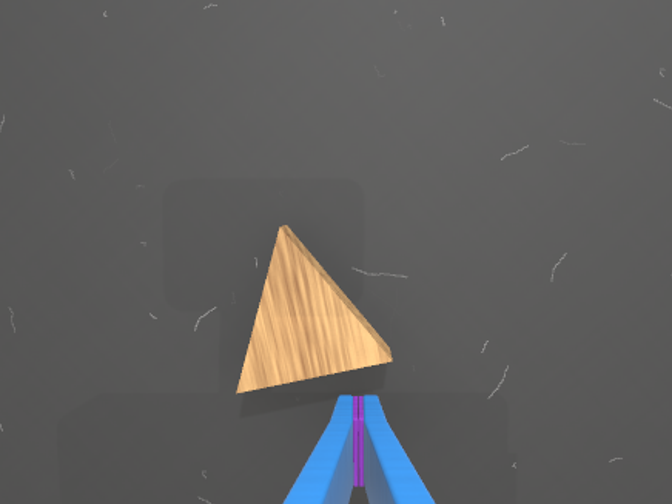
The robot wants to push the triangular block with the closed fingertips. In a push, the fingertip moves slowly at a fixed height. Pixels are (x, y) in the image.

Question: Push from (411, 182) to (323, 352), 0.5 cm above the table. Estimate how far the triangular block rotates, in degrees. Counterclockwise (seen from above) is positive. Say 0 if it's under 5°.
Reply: -39
